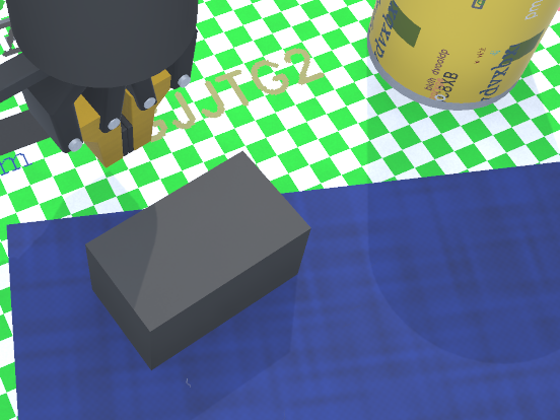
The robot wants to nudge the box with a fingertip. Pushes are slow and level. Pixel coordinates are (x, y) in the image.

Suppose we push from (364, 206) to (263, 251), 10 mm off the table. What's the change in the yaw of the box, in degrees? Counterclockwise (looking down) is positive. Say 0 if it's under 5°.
0
